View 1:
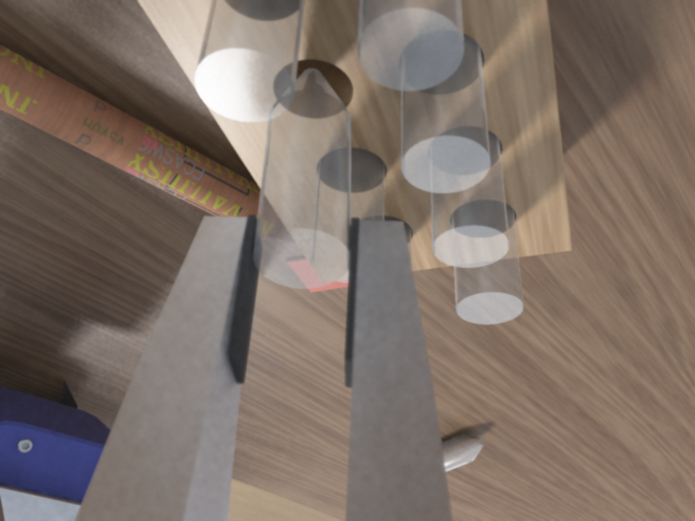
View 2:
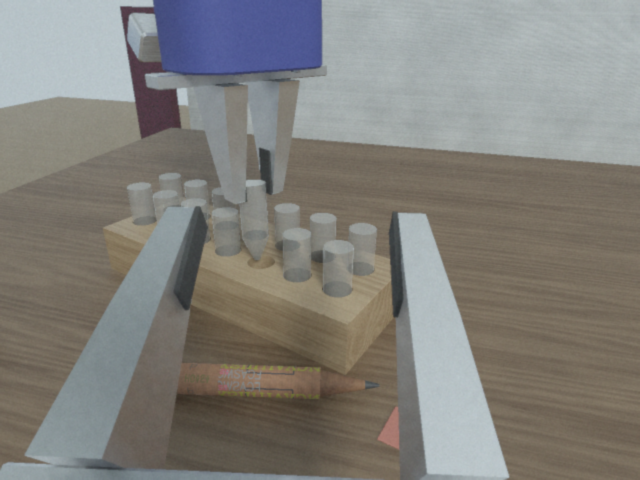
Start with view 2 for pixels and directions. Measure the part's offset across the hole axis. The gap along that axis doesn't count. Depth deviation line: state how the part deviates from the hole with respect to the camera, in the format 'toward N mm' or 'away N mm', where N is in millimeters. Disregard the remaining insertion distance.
away 4 mm
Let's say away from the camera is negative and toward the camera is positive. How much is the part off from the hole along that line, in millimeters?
-4 mm
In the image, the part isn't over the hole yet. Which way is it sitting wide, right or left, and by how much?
Left, 2 mm
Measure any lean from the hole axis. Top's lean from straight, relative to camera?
6° away from the camera.
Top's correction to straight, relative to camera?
6° toward the camera.
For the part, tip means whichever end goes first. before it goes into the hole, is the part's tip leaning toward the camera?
yes
